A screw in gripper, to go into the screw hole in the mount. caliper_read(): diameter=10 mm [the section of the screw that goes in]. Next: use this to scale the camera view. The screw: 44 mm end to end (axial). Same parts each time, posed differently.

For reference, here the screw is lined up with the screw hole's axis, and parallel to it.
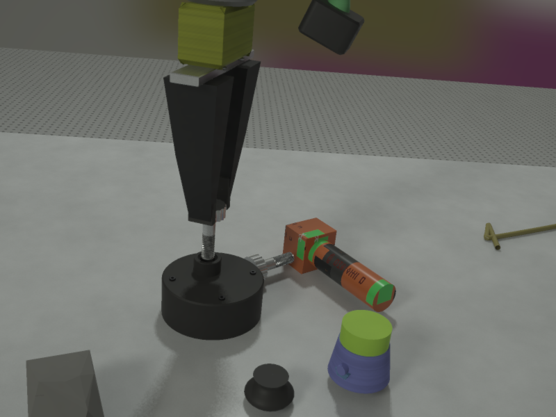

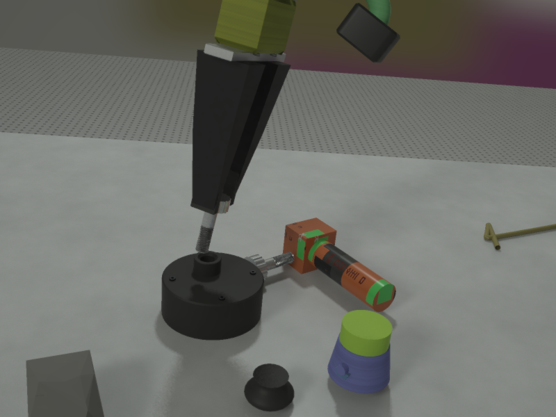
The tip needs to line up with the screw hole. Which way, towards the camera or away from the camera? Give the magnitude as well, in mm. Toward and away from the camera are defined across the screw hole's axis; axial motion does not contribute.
10.1 mm away

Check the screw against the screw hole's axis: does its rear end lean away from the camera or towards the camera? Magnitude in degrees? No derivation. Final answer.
6 deg away

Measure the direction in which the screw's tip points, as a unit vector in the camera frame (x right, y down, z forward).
[-0.25, 0.92, 0.30]

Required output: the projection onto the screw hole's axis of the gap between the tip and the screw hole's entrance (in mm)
11.0

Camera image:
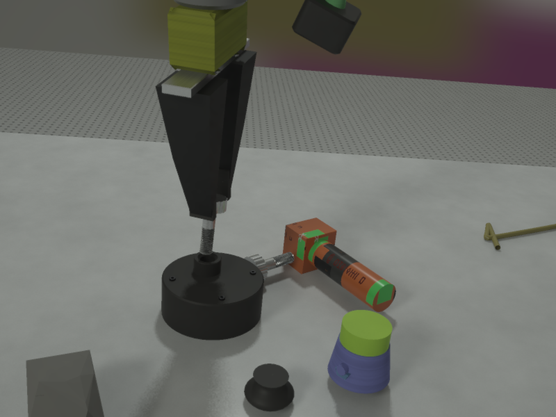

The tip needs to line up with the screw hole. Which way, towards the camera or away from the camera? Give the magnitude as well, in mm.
0.6 mm towards

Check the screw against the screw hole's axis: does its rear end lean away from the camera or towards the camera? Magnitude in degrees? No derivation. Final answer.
7 deg away

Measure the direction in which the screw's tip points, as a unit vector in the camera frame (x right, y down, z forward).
[-0.13, 0.95, 0.30]

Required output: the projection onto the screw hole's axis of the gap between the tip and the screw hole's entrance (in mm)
3.8

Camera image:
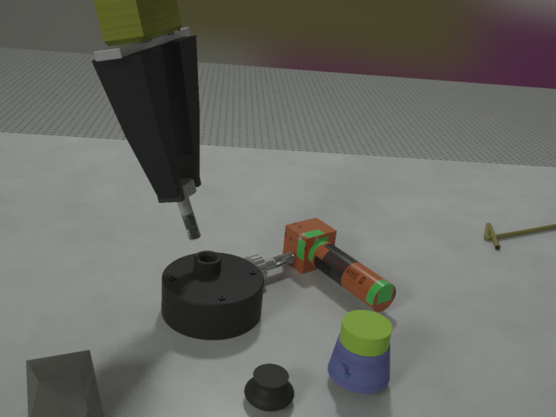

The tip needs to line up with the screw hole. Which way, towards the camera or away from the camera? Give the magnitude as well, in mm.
6.5 mm towards

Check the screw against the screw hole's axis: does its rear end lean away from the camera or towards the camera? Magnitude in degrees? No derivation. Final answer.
8 deg away

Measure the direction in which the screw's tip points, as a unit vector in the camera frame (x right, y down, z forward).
[0.25, 0.92, 0.31]

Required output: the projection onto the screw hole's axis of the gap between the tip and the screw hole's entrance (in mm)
13.0

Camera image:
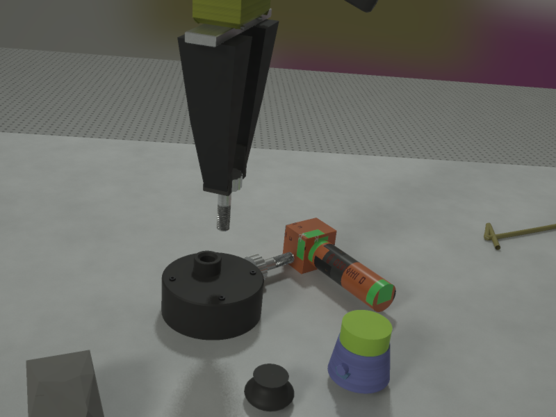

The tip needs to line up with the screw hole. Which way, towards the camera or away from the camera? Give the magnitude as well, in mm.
9.4 mm away

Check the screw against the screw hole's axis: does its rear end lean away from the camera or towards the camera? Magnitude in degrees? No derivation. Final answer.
3 deg towards

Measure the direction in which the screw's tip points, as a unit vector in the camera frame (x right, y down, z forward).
[-0.08, 0.88, 0.46]

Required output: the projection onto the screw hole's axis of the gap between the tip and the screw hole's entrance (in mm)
30.1

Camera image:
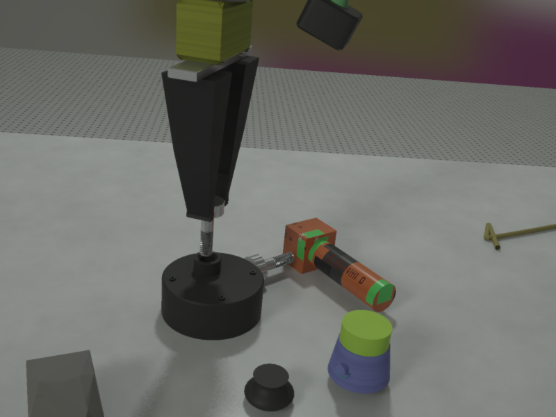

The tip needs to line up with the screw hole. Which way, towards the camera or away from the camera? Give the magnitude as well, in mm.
0.6 mm towards

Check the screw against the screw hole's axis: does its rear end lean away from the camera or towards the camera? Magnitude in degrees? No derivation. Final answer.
1 deg away

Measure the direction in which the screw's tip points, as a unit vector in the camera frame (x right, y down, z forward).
[-0.09, 0.91, 0.41]

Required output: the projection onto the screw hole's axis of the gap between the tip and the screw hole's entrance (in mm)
2.7

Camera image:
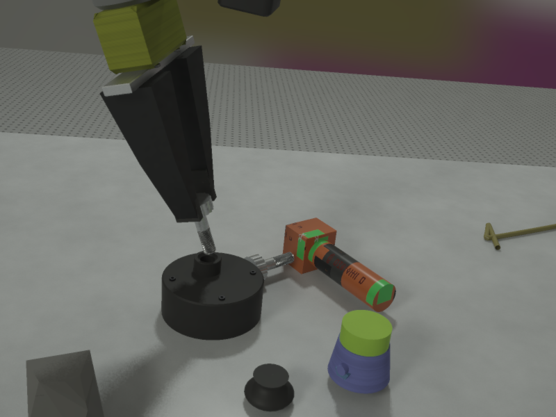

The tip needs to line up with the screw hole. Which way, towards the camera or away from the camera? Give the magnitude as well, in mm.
0.5 mm away

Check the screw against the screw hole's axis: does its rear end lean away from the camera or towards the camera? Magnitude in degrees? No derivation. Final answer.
2 deg towards

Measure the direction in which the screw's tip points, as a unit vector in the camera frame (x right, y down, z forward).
[0.20, 0.86, 0.46]

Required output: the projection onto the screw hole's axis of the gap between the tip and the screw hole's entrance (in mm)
5.6

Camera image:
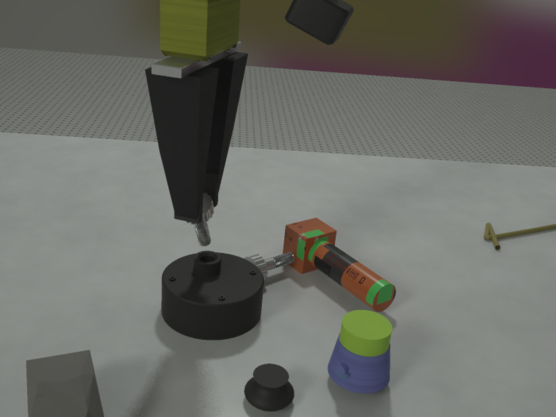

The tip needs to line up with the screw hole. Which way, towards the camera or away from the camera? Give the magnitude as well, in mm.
4.8 mm towards

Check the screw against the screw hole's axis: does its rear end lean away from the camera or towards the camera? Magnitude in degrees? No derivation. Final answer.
24 deg towards

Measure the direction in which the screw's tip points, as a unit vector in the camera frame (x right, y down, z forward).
[0.05, 0.65, 0.76]

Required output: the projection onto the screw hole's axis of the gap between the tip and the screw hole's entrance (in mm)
10.7
